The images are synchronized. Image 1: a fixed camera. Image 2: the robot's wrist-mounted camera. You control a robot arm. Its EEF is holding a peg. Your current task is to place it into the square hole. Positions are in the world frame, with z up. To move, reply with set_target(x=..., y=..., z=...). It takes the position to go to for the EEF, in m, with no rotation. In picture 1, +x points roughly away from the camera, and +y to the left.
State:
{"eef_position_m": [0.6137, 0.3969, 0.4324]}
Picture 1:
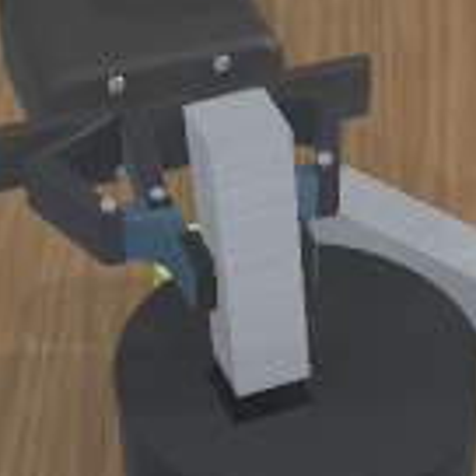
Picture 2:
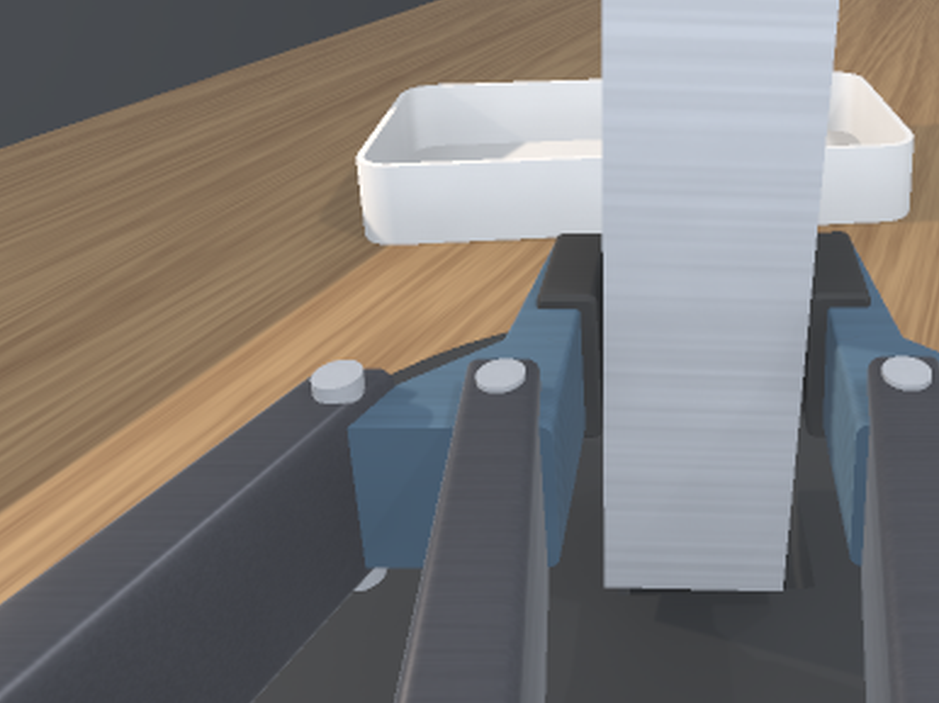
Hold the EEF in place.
set_target(x=0.6137, y=0.3969, z=0.4324)
